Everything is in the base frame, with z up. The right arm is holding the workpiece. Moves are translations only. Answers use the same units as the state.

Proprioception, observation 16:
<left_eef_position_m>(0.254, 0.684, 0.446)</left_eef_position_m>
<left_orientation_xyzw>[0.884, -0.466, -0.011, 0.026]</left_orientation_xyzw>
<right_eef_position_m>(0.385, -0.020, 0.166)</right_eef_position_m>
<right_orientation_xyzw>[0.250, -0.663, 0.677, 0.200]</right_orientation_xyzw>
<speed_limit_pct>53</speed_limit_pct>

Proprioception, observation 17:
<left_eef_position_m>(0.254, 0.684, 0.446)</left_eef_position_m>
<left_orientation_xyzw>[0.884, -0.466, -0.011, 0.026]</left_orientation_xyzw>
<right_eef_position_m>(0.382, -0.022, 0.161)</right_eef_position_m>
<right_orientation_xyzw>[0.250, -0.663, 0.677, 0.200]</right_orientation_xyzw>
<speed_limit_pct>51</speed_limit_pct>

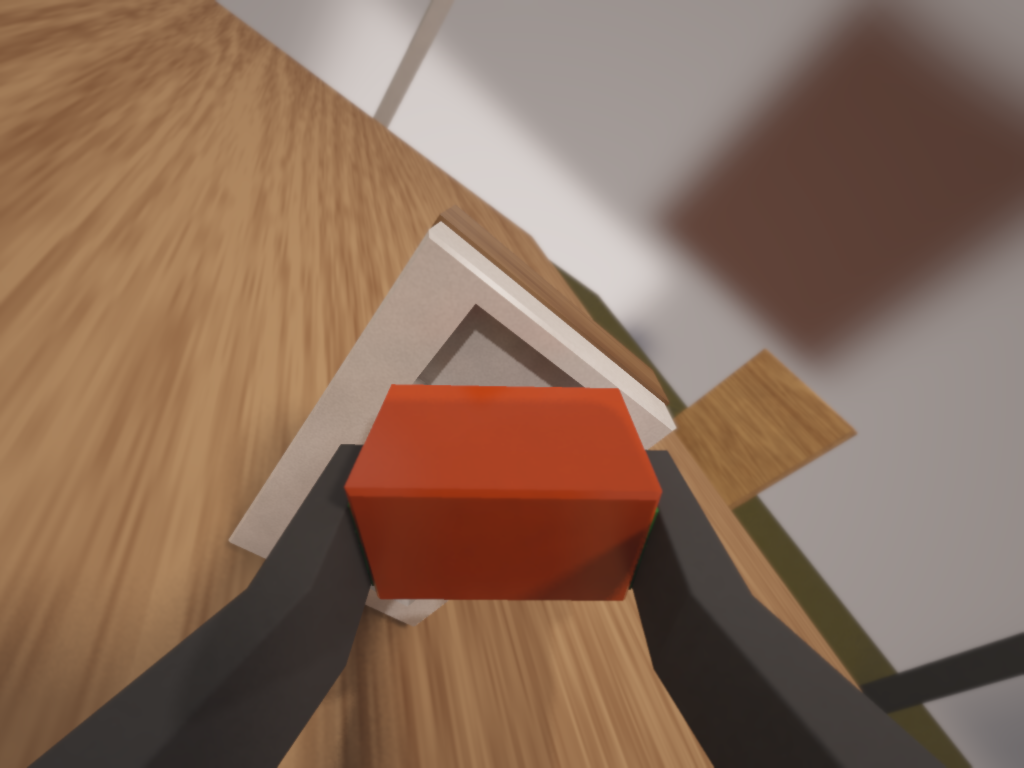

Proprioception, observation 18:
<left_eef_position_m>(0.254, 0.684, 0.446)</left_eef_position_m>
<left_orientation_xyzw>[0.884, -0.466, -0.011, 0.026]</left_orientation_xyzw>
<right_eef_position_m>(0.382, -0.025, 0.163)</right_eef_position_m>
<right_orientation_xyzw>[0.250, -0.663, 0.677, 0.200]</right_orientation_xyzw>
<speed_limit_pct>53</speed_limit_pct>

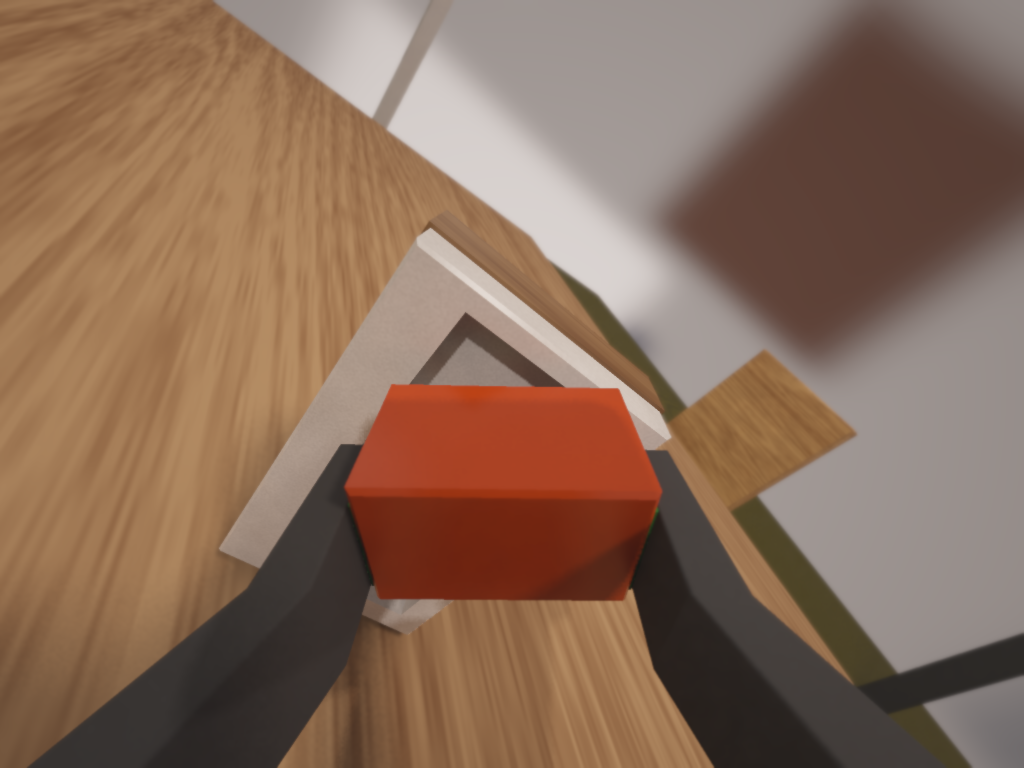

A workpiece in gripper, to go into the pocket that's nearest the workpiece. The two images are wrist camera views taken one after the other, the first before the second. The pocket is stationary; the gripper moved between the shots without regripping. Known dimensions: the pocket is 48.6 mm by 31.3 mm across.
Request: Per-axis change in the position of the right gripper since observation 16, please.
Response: (-0.003, -0.005, -0.003)
